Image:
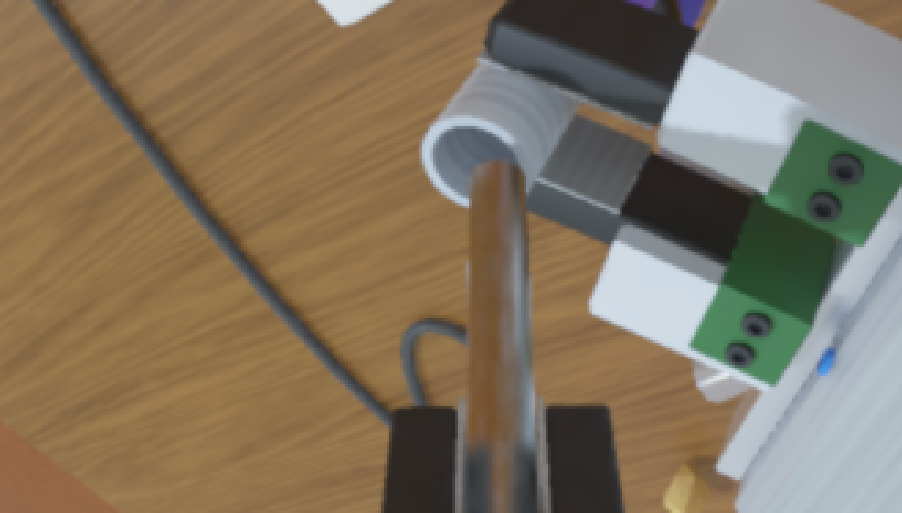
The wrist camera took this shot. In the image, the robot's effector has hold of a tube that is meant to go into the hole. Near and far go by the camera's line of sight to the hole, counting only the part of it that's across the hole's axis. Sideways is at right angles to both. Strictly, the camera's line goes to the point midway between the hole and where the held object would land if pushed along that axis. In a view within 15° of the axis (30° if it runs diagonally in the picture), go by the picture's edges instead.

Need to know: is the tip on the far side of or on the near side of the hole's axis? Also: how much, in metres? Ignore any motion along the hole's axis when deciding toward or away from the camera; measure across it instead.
Near side, 0.0029 m
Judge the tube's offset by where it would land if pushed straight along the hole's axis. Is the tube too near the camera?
Yes
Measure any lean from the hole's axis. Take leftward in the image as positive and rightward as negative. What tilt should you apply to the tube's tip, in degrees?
-21°
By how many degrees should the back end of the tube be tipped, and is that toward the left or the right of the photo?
21°, toward the left.
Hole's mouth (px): (476, 165)
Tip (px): (497, 181)
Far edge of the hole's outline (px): (457, 194)
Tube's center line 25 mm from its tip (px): (499, 303)
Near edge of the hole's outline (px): (495, 134)
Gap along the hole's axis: 0.0037 m
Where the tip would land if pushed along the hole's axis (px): (506, 167)
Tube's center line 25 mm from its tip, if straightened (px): (432, 285)
